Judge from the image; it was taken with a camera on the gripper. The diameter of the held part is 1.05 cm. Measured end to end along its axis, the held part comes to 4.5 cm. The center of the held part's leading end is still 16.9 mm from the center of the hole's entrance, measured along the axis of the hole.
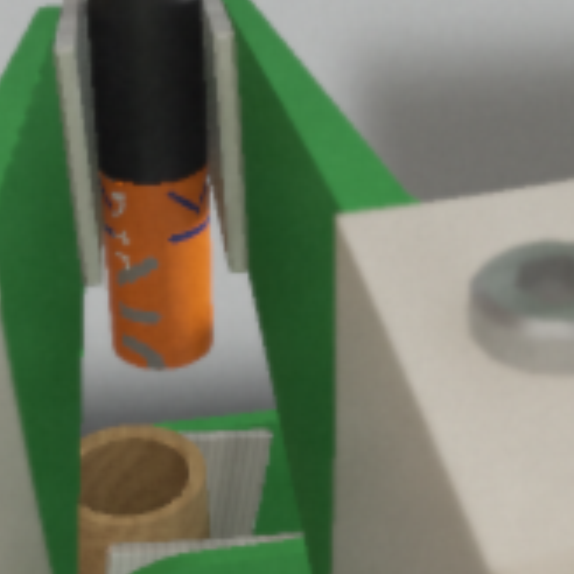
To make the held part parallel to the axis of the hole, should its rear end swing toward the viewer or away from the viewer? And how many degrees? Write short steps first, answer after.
If it were straight, the held part would be seen about 55° from end-on
It's seen about 55° from end-on
Its rear end leans 55 - 55 = 0°
Final answer: 0°
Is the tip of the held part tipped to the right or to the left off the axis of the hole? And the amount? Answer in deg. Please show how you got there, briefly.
Tip at (162, 343)
30 mm back along its center line: (148, 72)
If it were straight, that would be at (136, 73)
The difference has a component of 11.6 px to the right
At about 10.9 px/mm, that's 11.6 / 10.9 = 1.1 mm
Its rear end leans asin(1.1 / 30) = 2° that way, so its tip points to the left
Final answer: Left, 2°
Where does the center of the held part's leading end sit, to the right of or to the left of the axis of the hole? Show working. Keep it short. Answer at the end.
Tip at (162, 343), hole at (128, 472)
Gap along the axis ≈ 16.9 mm
Pushed straight in, it lands at (174, 462)
Its miss has a component of 46.7 px to the right
Scale that way ≈ 8.98 px/mm
Offset = 46.7 / 8.98 = 5.2 mm
Final answer: Right
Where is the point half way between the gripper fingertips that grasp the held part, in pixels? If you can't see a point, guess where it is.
(147, 77)
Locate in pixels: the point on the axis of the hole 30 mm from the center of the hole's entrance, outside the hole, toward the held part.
(99, 245)
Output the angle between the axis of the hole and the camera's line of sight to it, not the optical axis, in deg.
48°
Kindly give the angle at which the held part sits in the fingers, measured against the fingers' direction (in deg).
90°
